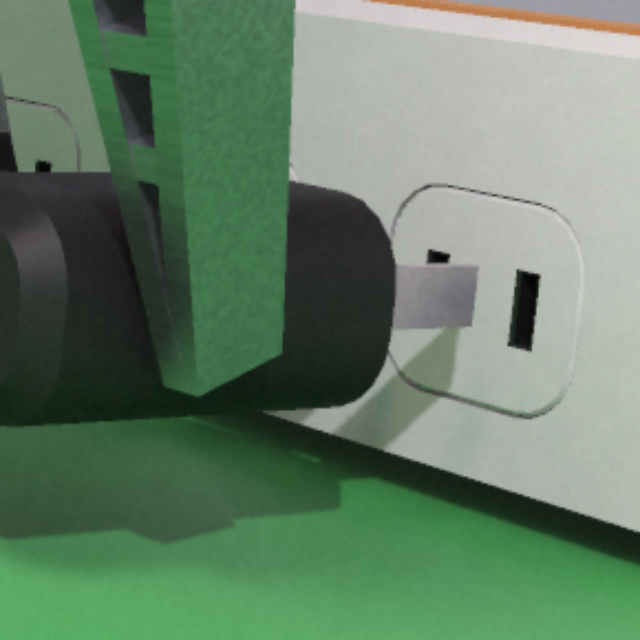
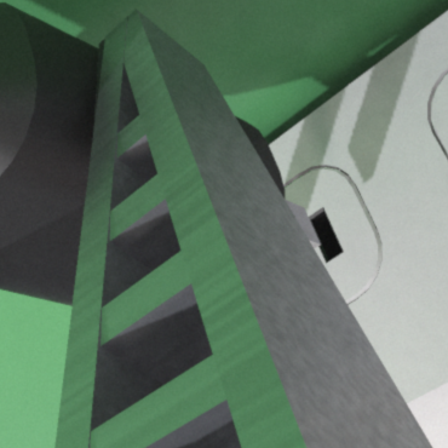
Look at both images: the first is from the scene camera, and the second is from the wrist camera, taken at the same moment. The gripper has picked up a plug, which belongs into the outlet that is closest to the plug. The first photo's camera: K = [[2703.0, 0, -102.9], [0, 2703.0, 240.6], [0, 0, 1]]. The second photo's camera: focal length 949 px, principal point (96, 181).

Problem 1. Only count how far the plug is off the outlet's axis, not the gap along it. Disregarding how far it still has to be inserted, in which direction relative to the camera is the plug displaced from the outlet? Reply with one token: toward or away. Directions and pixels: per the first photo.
away

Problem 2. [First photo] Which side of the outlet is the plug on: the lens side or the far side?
the far side

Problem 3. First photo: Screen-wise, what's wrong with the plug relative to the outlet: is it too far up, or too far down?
It's too far up on the screen.

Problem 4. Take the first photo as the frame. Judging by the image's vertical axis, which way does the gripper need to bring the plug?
Down
